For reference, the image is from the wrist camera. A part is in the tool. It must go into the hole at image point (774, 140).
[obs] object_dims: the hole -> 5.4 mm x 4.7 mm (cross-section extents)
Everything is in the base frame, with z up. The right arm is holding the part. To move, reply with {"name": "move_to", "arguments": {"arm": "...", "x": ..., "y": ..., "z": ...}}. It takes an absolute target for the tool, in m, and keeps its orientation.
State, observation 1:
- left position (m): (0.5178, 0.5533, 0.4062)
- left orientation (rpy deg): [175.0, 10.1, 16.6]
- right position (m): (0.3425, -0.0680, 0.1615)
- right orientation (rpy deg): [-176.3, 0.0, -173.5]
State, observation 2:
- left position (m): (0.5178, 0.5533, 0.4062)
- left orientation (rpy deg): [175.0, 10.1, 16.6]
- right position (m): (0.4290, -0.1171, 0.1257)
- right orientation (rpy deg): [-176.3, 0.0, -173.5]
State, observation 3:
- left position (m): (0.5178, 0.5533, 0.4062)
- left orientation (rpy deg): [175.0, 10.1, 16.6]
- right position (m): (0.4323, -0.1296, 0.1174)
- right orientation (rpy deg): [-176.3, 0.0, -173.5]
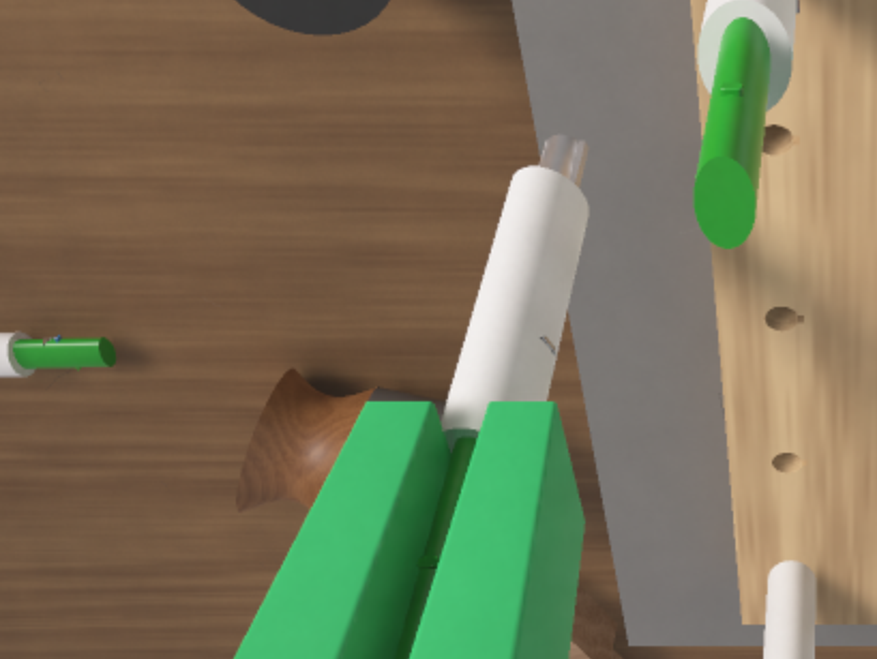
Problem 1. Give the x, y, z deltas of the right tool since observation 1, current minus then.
(0.0898, -0.0616, -0.0441)
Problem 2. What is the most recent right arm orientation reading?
[-176.3, 0.0, -173.5]
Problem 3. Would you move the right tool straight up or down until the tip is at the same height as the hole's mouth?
{"name": "move_to", "arguments": {"arm": "right", "x": 0.4323, "y": -0.1296, "z": 0.1126}}
